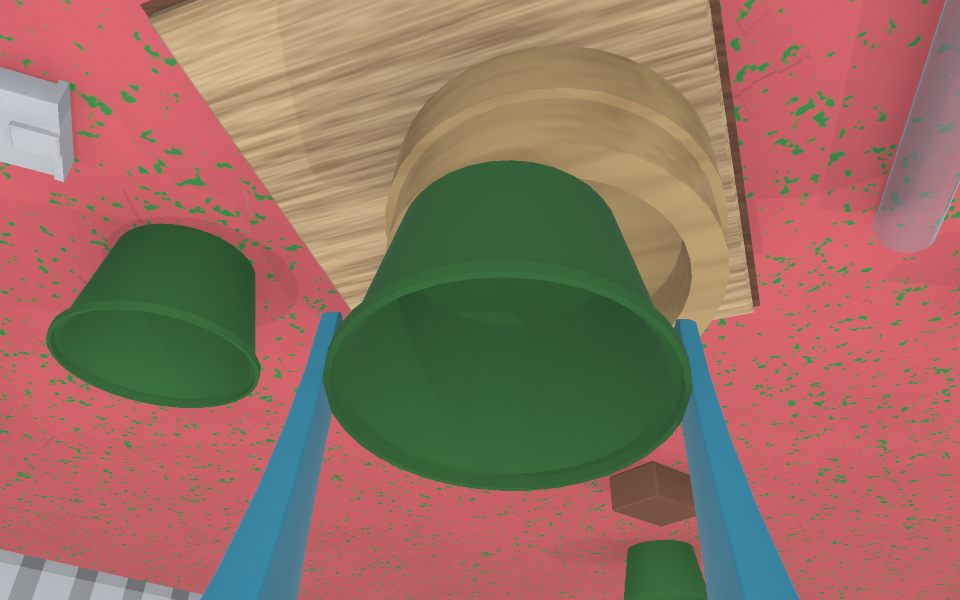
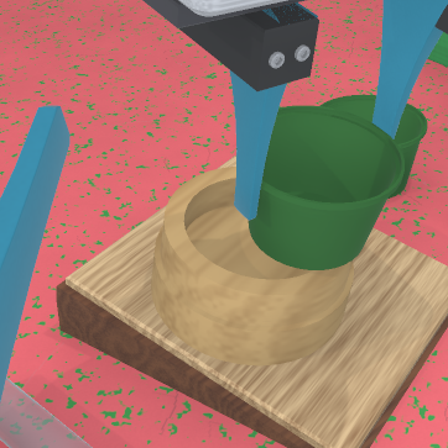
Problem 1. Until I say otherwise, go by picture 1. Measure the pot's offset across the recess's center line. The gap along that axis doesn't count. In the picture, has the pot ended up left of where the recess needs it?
Yes

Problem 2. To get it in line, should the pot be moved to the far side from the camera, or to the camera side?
To the far side from the camera, 13 mm.

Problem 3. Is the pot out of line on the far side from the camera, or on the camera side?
On the camera side, 13 mm.

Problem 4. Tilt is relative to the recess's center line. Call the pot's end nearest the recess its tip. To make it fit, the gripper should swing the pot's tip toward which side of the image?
Right
